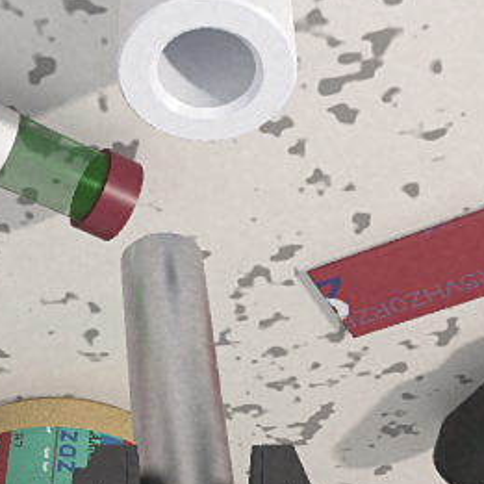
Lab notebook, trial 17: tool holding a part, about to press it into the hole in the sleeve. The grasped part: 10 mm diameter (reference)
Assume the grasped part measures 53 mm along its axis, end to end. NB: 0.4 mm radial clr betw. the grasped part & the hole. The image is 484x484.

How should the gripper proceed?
Tilt the part's rear end 5.7° left, pivoting on its tip. Move the part 5.0 mm right and 22.0 mm towards the camera. Then slide it straight in.
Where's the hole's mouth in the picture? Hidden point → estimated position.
(206, 74)
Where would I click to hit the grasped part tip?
(161, 254)
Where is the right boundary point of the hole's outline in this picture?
(255, 75)
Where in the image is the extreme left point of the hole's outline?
(156, 73)
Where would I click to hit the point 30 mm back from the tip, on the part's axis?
(183, 469)
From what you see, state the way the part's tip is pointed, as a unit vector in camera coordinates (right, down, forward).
[-0.10, -0.77, 0.63]
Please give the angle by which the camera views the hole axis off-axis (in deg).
38.0°
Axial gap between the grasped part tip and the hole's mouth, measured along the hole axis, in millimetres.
6.8 mm
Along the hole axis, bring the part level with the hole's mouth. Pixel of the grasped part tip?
(162, 215)
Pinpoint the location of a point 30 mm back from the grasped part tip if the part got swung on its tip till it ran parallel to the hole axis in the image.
(155, 469)
